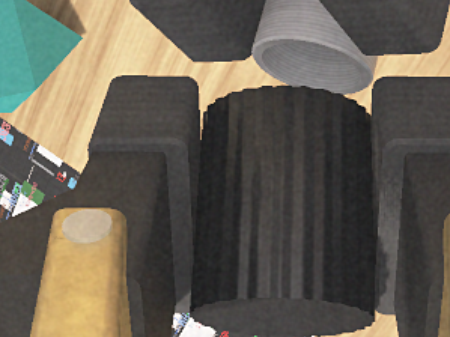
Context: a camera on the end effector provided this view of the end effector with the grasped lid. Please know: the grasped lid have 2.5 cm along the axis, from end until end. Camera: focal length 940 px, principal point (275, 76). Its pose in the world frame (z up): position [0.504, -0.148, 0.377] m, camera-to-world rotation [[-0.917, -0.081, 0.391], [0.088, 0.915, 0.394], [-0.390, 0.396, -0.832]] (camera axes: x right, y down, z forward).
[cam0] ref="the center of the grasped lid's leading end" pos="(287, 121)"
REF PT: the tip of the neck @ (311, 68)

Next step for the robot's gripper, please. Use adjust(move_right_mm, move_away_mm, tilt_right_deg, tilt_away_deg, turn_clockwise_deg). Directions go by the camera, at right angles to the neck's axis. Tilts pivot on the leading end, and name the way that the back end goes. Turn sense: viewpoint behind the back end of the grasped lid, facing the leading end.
adjust(1.3, 1.0, -12, 4, 0)
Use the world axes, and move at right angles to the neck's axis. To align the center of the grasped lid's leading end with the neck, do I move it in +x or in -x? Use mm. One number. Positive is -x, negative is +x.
0.8
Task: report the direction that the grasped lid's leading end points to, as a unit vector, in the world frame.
[0.22, -0.64, -0.73]
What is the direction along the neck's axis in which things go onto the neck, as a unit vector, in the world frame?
[0.00, -0.64, -0.77]
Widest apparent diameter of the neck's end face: 124 px
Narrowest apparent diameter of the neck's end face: 50 px
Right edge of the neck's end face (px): (371, 84)
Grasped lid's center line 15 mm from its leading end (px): (284, 234)
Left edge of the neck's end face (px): (251, 52)
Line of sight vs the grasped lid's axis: 66 deg
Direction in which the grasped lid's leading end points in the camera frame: [0.03, -0.90, 0.44]
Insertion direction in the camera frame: [0.24, -0.89, 0.39]
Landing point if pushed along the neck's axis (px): (302, 62)
